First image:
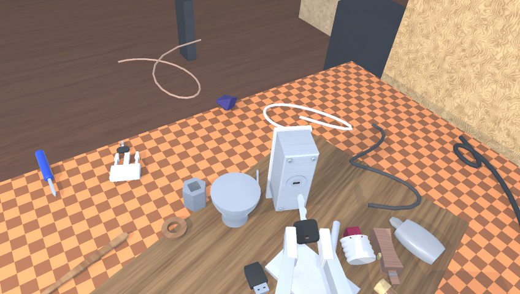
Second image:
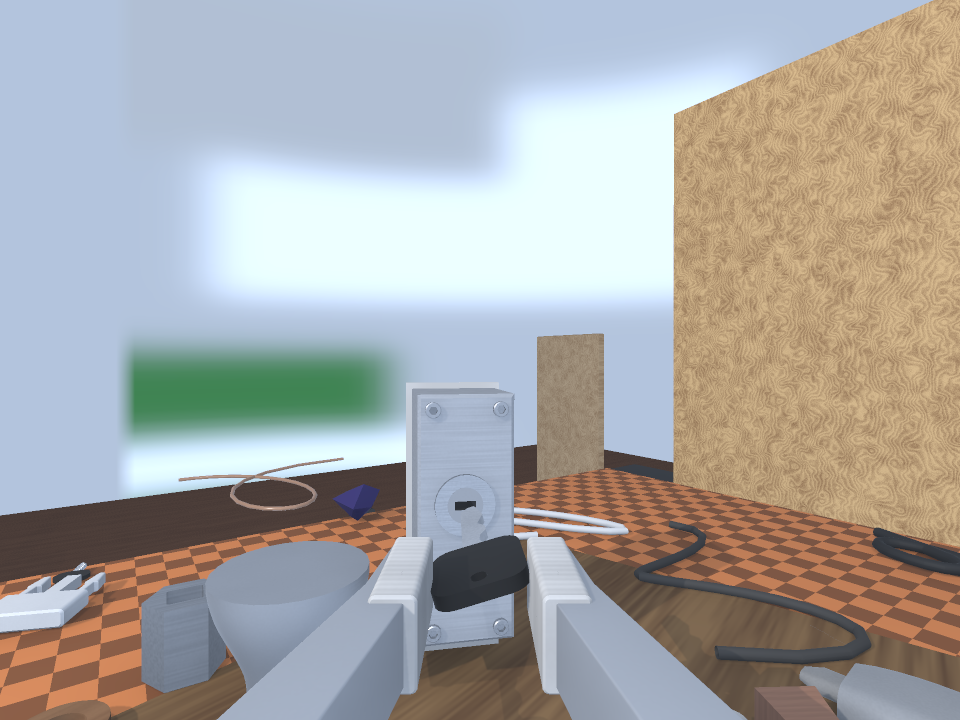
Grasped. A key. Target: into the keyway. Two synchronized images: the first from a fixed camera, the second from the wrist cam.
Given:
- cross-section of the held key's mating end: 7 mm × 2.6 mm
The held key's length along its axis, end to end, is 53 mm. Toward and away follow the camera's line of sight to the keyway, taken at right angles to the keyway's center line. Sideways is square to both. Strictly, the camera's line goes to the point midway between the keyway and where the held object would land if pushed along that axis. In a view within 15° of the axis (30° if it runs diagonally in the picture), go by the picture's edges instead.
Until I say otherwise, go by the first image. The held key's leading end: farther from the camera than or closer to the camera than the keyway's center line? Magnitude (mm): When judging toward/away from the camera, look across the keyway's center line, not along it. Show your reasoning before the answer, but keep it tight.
The first image: leading end at (300,194), keyway at (296,183)
The second image: leading end at (471,510), keyway at (465,505)
Let g be the gap along the axis, d the offset away from the first image's camera, and s the offset to the right in the first image
s ≈ 0.3 mm
In the first image it looks 12.6 mm out along the axis: 0.79 g + 0.61 d = 12.6
In the second image it looks 2.4 mm out along the axis: 0.32 g + 0.94 d + 0.15 s = 2.4
Solving: g = 19.0 mm, d = -4.0 mm
Answer: 4.0 mm closer
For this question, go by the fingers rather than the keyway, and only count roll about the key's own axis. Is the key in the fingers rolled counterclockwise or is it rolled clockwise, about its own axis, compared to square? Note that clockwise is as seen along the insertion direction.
counterclockwise
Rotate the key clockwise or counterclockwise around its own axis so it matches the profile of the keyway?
clockwise
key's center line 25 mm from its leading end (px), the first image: (303,215)
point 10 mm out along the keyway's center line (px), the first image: (298,190)
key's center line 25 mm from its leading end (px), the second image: (475,541)
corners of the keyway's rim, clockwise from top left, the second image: (455,501), (475,500), (475,509), (455,510)
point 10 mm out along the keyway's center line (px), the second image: (470,514)
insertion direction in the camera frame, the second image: [-0.19, 0.00, 0.98]
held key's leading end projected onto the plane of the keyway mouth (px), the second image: (462,495)
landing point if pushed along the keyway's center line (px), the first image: (296,180)
